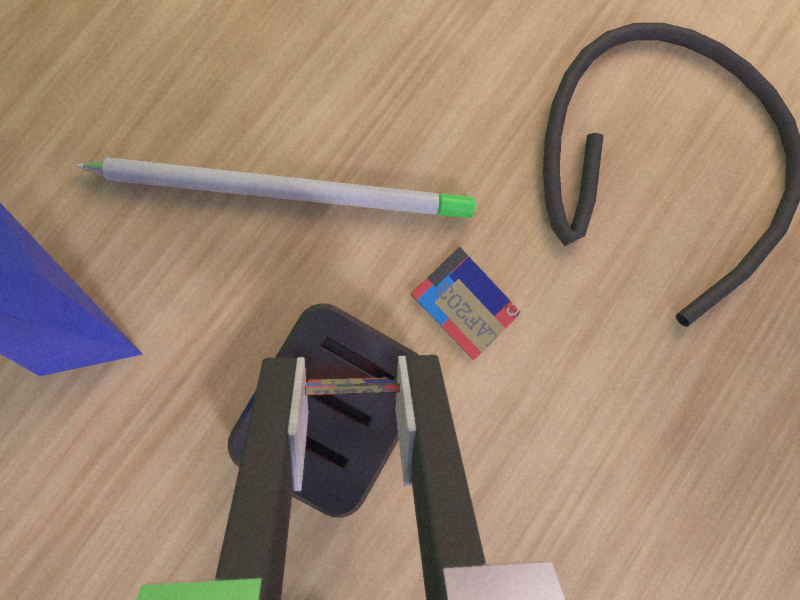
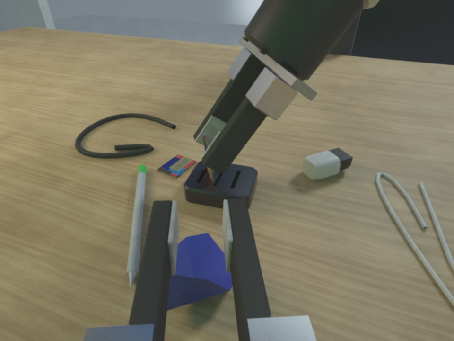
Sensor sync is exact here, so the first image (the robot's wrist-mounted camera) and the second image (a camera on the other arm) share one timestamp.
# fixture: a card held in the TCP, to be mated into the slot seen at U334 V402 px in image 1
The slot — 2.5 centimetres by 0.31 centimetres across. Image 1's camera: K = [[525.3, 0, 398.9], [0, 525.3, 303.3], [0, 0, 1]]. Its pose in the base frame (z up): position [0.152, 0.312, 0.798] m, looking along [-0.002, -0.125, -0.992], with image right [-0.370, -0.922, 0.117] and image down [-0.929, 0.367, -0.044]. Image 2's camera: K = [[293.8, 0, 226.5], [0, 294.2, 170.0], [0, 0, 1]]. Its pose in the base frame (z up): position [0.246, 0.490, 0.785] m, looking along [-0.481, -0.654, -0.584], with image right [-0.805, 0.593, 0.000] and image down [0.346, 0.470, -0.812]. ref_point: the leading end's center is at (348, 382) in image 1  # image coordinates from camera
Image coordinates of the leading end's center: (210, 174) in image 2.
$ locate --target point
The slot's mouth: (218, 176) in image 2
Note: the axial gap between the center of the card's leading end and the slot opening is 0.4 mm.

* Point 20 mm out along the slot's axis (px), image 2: (218, 157)
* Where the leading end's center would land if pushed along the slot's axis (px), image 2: (210, 174)
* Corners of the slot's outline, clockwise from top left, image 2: (221, 168), (224, 168), (216, 185), (212, 184)
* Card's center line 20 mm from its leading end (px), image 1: (351, 386)
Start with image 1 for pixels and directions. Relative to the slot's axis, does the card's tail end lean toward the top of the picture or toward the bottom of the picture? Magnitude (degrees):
2.5° up
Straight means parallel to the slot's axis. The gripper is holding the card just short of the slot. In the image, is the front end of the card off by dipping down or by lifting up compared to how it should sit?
down
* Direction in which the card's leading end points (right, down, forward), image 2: [0.05, 0.82, 0.58]
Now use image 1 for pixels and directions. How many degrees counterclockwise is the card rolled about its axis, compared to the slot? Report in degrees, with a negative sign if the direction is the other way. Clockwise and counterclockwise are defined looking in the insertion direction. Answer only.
30.8
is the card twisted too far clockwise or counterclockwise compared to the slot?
counterclockwise
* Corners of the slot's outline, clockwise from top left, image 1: (302, 378), (371, 418), (366, 426), (296, 387)
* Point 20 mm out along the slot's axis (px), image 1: (334, 413)
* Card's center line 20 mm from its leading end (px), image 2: (208, 155)
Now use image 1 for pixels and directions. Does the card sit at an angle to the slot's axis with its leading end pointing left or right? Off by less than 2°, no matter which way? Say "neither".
neither
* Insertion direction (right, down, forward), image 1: [-0.12, 0.04, 0.99]
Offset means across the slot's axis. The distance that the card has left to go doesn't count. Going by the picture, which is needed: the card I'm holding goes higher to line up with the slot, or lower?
lower
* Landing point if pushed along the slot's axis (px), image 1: (347, 381)
